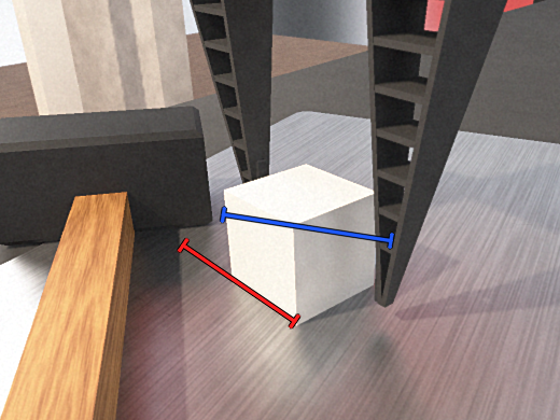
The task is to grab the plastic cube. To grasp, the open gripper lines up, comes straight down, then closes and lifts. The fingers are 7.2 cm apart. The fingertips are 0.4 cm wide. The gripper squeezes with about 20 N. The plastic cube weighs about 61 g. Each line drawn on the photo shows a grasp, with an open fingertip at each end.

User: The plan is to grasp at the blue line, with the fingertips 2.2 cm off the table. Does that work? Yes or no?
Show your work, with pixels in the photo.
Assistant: Open fingertips: (223, 214) and (390, 240)
Way in: clear.
The fingers overlap it by 1.9 cm from their tips.
Width at the pads: 4.6 cm
Once gripped, the pads press on it about 25° from head-on.
Weight: about 61 g
Center of mass: (301, 239), 0.8 cm horizontally from the middle of where it's gripped
The pads can hold that.
Answer: Yes
